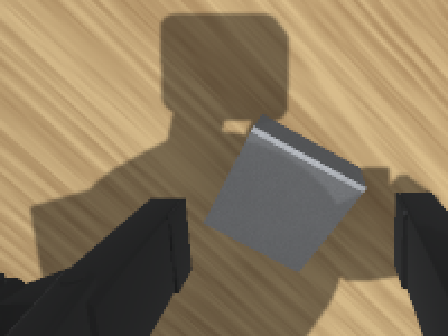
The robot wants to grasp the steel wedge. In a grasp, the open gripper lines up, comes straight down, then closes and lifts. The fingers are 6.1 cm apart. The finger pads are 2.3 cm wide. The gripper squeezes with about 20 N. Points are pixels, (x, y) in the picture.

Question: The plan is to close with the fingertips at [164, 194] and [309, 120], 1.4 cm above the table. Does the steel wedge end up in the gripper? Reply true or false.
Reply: false
